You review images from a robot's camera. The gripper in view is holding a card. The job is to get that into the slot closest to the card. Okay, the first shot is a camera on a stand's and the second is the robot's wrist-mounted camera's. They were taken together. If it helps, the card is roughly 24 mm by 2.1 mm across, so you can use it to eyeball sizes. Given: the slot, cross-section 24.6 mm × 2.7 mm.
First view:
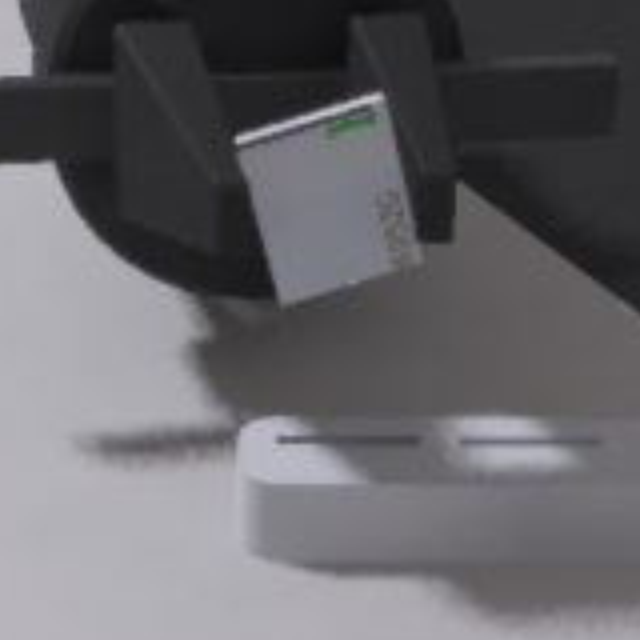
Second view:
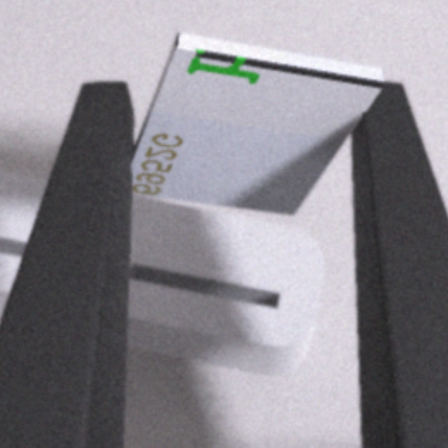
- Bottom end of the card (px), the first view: (350, 281)
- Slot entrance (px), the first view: (348, 440)
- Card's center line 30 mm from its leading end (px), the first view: (311, 128)
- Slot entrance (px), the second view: (204, 285)
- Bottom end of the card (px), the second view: (208, 198)
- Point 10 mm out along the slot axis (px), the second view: (203, 261)
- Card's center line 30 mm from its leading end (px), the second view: (278, 68)
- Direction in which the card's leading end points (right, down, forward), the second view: [-0.28, 0.62, 0.73]
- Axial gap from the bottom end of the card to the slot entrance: 31.5 mm
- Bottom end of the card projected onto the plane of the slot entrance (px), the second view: (209, 284)
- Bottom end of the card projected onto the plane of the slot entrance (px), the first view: (343, 442)
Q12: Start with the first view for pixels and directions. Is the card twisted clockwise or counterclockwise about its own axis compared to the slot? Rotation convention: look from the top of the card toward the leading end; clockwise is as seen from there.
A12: Counterclockwise
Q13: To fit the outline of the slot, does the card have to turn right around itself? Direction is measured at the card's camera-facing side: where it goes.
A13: No
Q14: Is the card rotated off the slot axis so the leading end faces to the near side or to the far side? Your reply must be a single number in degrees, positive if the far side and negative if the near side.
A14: +7.7
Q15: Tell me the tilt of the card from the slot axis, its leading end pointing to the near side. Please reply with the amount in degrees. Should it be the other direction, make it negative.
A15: -7.7
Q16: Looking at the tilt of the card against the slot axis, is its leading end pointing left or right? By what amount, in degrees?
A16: Right, 13.6°
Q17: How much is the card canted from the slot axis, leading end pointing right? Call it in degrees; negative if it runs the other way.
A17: +13.6
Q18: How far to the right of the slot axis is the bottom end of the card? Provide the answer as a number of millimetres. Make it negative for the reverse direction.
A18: -0.8
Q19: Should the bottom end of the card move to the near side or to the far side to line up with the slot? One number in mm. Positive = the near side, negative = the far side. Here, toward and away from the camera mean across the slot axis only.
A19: -0.5
